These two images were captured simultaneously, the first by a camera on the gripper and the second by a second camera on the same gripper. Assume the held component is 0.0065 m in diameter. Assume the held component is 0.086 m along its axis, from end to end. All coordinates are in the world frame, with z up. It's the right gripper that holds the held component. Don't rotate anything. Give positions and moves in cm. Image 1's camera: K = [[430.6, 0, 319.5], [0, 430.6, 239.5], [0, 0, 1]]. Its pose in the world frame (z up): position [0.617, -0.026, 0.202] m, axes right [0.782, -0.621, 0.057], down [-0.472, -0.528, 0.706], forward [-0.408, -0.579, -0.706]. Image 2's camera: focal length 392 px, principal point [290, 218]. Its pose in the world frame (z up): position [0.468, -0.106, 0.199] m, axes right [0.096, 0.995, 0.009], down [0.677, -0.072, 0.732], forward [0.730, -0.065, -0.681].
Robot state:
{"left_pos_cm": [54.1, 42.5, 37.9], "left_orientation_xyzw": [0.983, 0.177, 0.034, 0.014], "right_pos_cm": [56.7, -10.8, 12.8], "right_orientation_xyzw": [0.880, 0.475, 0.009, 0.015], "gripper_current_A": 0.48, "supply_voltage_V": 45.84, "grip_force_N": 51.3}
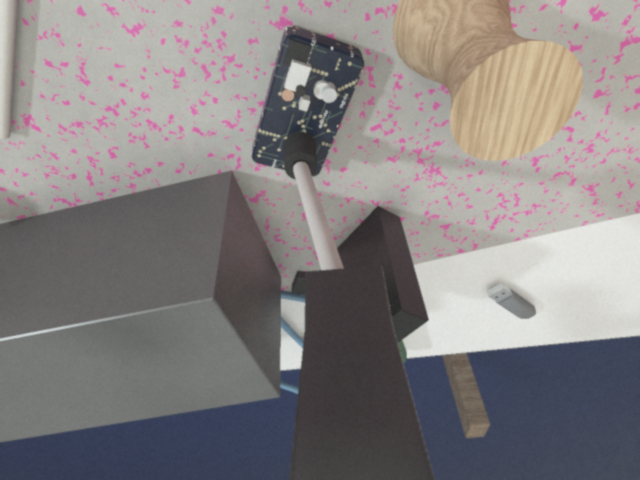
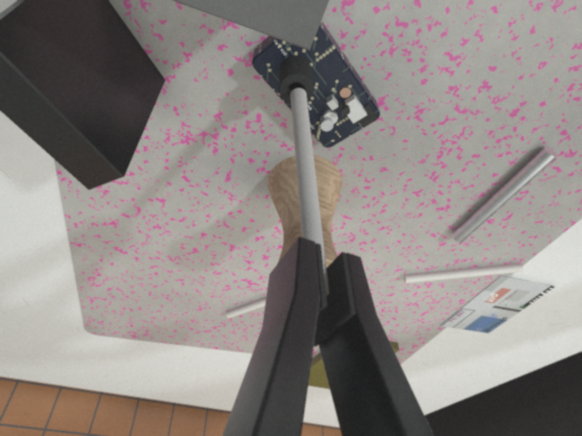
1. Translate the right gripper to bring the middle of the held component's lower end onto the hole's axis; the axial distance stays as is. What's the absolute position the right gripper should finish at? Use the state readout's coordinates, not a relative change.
[56.6, -10.9, 12.8]
